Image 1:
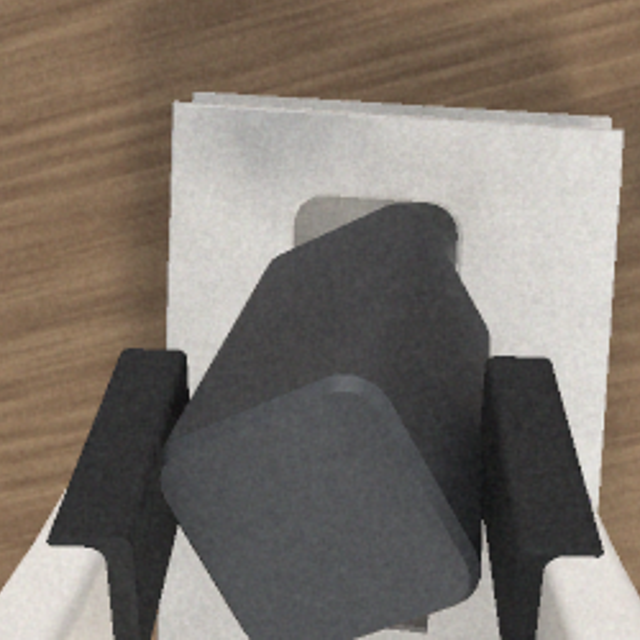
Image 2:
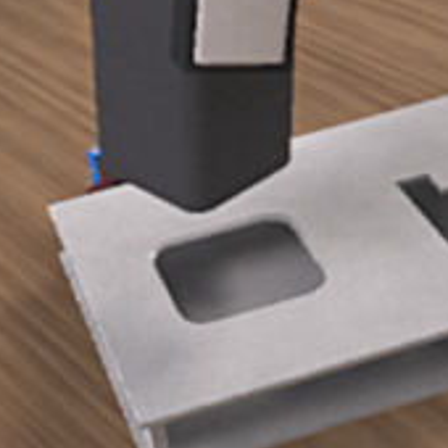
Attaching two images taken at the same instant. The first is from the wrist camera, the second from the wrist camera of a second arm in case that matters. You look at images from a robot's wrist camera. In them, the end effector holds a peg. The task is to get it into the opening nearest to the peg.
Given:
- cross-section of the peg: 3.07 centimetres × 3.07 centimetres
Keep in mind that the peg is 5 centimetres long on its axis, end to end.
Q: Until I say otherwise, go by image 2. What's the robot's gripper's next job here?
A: Swing the peg's tail end 8° left, pivoting on its tip. Roll it 30° clockwise, as seen from its tail end. Shift the peg 5.4 mm right and 1.8 mm to the near side. Then push it straight in.
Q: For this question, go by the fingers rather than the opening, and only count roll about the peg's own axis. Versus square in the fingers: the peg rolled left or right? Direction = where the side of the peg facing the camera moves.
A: right
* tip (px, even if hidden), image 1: (376, 306)
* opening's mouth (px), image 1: (372, 280)
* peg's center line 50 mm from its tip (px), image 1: (311, 529)
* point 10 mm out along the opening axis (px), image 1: (367, 300)
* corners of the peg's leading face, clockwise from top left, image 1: (264, 267), (411, 199), (492, 346), (344, 406)
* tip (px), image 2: (195, 165)
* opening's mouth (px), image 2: (237, 265)
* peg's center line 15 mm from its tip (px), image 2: (194, 98)
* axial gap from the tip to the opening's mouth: 24.6 mm
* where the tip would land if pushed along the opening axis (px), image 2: (211, 264)
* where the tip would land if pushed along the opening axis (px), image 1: (388, 257)
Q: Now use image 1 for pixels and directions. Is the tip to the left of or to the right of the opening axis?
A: right
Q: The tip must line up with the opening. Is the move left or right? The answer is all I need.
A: left
